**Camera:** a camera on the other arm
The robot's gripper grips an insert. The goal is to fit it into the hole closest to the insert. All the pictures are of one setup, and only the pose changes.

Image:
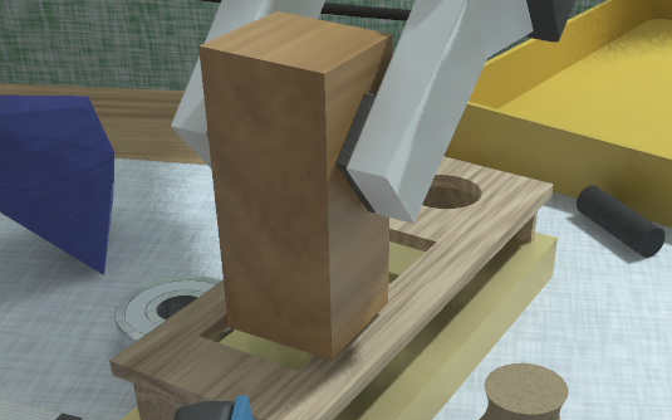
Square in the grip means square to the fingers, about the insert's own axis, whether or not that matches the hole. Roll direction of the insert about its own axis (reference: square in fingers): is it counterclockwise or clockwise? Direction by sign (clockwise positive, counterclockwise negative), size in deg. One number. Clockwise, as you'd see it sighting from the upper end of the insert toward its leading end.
0
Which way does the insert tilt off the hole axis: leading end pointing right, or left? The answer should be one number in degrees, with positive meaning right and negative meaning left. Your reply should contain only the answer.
-1
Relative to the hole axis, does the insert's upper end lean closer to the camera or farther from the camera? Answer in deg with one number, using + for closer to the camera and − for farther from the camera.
0
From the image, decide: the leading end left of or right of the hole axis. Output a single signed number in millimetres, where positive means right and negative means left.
6.5
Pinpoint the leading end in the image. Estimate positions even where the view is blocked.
(310, 314)
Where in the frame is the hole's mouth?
(282, 323)
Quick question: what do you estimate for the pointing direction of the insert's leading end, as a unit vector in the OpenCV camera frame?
[-0.06, 0.80, 0.60]

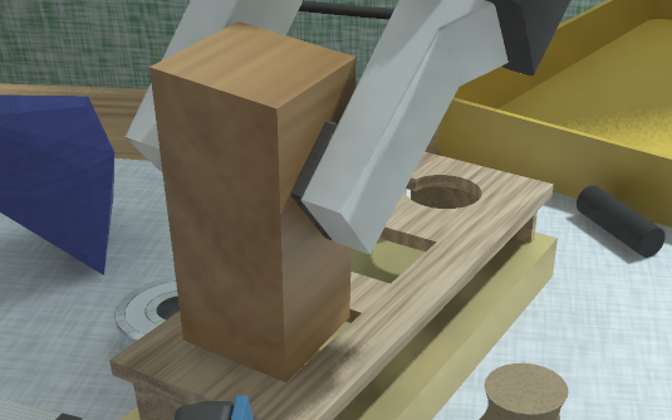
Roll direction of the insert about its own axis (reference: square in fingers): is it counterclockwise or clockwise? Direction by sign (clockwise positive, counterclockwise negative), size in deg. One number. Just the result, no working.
0
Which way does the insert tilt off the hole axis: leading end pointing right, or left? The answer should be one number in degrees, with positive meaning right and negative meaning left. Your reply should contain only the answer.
-2
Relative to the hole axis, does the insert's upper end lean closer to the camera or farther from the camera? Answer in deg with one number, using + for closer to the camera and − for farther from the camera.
5
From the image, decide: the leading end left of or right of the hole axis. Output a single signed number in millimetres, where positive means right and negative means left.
-3.1
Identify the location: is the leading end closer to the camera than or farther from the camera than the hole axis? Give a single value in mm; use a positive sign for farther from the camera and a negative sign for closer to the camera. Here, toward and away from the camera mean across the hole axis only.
-4.4
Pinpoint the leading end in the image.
(268, 328)
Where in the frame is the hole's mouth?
(282, 323)
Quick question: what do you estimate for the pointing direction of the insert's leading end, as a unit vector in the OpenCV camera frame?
[-0.10, 0.74, 0.66]

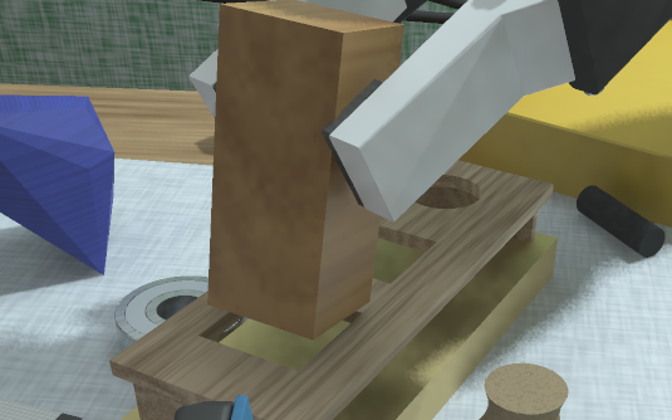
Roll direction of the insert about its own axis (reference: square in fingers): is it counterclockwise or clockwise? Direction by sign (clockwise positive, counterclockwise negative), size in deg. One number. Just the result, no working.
-20
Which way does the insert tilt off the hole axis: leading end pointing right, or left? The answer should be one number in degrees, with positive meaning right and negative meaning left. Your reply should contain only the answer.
-8
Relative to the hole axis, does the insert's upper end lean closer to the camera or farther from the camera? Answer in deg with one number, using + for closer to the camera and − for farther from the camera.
-8
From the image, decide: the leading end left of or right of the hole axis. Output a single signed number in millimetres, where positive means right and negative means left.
2.4
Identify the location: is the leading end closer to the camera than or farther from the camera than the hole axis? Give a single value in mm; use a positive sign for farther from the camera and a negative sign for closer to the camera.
-0.8
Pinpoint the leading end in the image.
(291, 303)
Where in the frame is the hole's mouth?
(282, 323)
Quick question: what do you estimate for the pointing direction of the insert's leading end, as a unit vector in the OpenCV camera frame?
[-0.16, 0.88, 0.45]

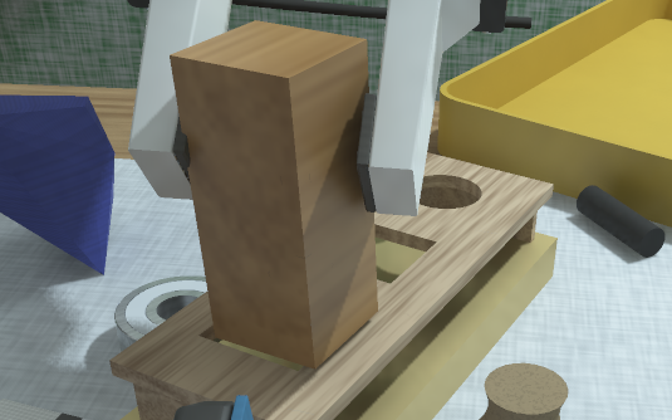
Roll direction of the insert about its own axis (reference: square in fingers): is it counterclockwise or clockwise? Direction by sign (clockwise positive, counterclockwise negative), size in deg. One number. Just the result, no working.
23
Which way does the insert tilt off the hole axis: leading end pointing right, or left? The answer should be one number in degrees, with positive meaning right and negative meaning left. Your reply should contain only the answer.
2
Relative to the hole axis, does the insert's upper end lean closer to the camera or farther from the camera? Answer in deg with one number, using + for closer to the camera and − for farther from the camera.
-1
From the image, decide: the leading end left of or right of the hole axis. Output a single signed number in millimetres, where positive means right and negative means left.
3.7
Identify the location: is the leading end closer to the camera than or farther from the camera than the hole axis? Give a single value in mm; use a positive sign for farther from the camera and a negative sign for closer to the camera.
-2.8
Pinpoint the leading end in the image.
(298, 324)
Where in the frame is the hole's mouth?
(282, 323)
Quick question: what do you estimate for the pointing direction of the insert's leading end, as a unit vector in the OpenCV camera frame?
[-0.02, 0.81, 0.59]

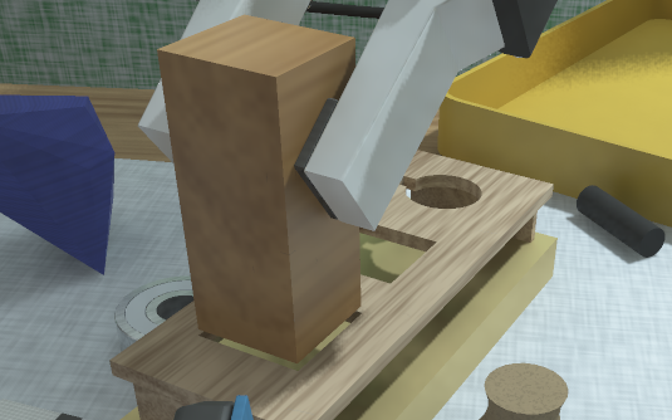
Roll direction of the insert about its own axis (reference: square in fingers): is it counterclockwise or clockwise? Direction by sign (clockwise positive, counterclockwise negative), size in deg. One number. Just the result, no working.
0
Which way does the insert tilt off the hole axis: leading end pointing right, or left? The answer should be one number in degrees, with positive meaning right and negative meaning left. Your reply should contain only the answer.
0
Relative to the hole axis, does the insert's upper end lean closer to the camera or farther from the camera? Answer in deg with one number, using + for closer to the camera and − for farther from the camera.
0
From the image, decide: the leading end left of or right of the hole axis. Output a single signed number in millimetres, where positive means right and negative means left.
0.0
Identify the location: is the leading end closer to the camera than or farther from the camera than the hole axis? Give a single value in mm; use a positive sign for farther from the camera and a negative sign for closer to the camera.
0.0
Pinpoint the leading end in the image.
(281, 317)
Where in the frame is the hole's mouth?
(282, 323)
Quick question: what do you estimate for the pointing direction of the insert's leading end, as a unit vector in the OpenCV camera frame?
[-0.04, 0.80, 0.60]

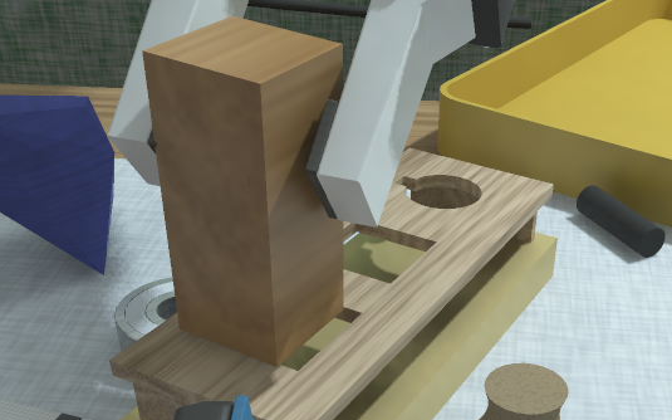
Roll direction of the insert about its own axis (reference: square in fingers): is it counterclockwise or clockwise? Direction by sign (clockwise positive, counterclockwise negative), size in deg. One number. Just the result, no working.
13
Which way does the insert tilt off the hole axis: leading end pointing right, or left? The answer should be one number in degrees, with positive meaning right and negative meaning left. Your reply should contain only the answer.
-1
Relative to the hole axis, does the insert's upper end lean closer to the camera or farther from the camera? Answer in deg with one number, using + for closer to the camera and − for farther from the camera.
1
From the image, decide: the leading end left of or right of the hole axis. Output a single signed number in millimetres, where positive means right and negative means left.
-4.1
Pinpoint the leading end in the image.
(263, 318)
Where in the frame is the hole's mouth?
(282, 323)
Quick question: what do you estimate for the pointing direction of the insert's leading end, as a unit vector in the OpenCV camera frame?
[-0.07, 0.79, 0.61]
